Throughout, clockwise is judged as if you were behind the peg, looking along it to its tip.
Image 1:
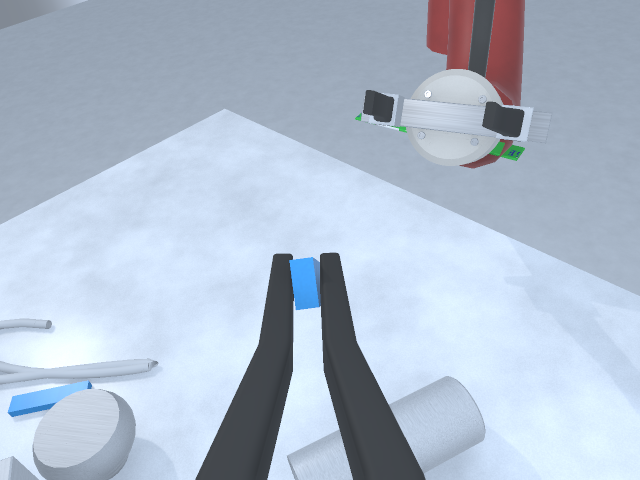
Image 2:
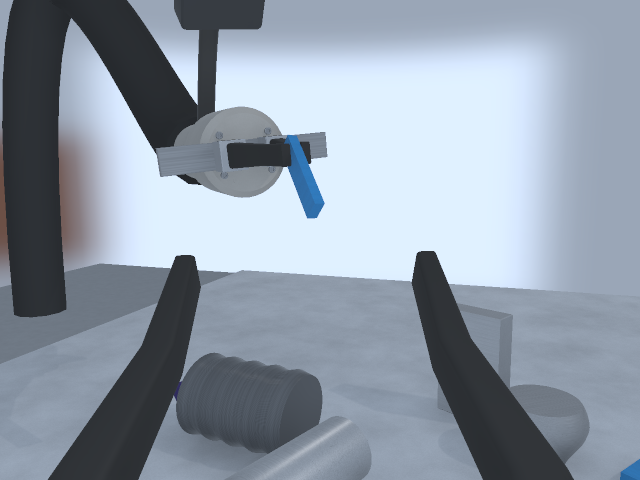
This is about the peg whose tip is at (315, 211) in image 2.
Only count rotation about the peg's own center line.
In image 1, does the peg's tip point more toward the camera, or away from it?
away

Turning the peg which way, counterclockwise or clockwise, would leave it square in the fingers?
clockwise

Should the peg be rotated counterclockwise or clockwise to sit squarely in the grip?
clockwise
